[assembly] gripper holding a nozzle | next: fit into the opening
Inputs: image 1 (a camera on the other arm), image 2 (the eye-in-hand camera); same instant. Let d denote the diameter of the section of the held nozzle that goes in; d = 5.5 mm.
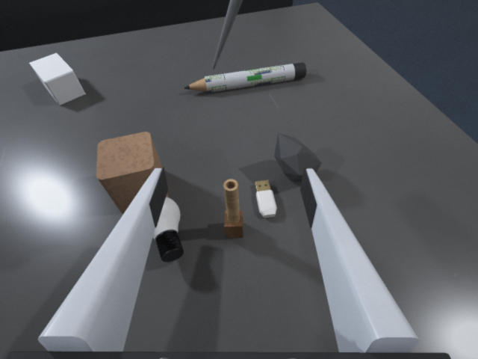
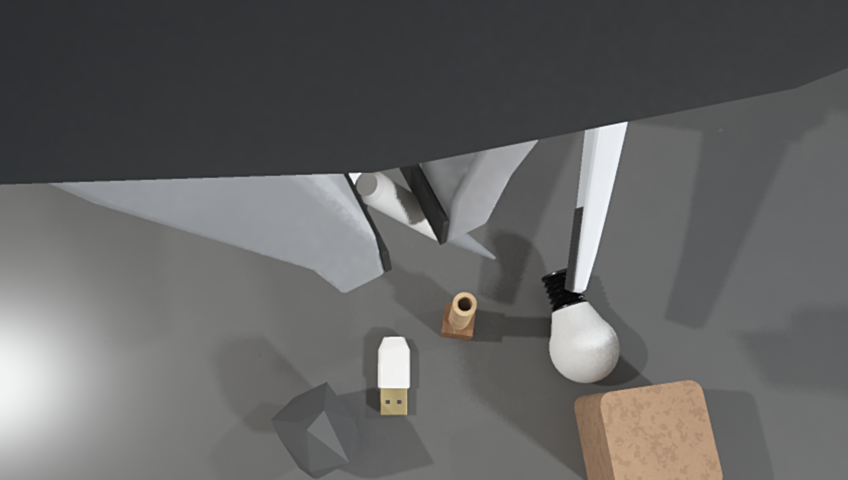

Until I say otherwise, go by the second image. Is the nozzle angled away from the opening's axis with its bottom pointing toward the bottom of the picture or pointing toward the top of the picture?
up
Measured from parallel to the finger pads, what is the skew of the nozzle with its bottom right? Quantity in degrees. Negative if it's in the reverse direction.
22
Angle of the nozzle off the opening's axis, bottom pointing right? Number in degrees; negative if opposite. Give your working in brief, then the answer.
Bottom at (493, 257)
50 mm back along its center line: (421, 216)
If it were straight, that would be at (518, 203)
The difference has a component of 94.9 px left
At about 4.76 px/mm, that's 94.9 / 4.76 = 19.9 mm
Its upper end leans asin(19.9 / 50) = 23° that way, so its bottom points right
Final answer: 23
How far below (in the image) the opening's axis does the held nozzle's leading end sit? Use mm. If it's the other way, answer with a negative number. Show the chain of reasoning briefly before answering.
Bottom at (493, 257), opening at (464, 304)
Gap along the axis ≈ 81.4 mm
Pushed straight in, it lands at (472, 304)
Its miss has a component of 0.4 px toward the bottom of the picture
Scale that way ≈ 2.53 px/mm
Offset = 0.4 / 2.53 = 0.2 mm
Final answer: 0.2
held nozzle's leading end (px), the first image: (213, 68)
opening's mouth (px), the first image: (230, 184)
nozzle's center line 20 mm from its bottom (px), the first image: (229, 19)
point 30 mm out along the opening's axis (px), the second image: (470, 290)
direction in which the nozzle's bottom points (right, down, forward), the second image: [0.39, 0.19, 0.90]
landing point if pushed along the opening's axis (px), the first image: (226, 185)
